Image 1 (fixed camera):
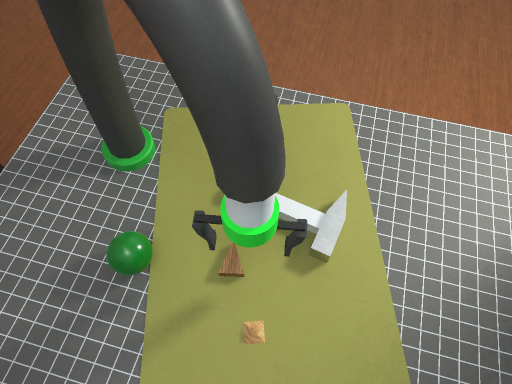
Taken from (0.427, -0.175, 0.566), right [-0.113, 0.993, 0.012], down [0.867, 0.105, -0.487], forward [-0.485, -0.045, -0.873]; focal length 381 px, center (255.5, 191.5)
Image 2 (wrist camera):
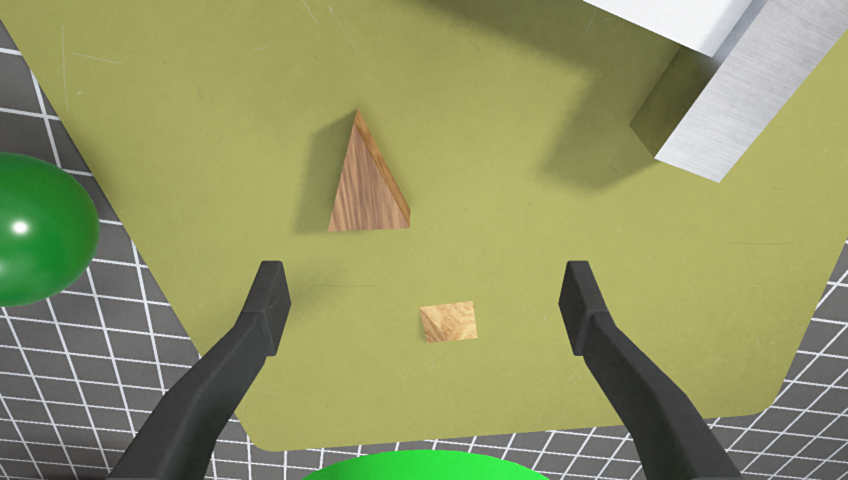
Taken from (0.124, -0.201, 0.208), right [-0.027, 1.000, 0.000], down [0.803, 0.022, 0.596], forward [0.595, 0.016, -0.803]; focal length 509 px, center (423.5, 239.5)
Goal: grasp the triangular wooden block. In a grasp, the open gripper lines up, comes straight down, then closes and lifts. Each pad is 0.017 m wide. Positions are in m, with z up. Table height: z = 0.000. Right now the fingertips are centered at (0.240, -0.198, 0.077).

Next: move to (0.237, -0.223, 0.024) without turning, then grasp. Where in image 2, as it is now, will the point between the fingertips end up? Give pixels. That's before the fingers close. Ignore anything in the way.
(365, 194)

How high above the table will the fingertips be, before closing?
0.024 m

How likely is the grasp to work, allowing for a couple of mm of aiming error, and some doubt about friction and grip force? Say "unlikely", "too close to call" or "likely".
unlikely

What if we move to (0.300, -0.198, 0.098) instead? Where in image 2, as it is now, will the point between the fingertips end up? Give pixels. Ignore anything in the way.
(420, 437)

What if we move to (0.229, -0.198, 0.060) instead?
(425, 229)

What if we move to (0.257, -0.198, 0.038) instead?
(423, 252)
